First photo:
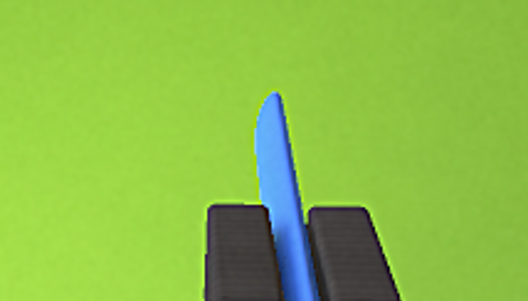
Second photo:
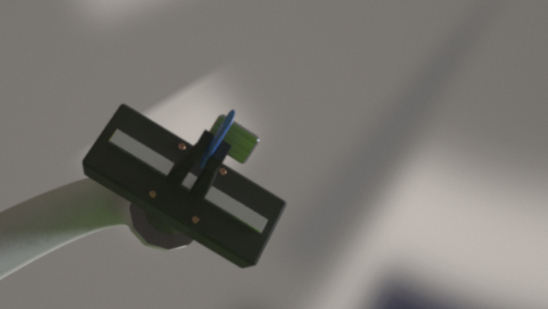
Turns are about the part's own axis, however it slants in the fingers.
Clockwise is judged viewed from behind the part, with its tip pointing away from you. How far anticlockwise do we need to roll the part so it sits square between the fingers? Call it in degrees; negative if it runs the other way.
6

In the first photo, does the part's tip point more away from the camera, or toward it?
Away

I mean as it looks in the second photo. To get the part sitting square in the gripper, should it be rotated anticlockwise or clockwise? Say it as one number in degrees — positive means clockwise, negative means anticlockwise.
6

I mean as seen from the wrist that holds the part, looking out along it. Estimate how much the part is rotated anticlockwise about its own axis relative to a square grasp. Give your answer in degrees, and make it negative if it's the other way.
-6
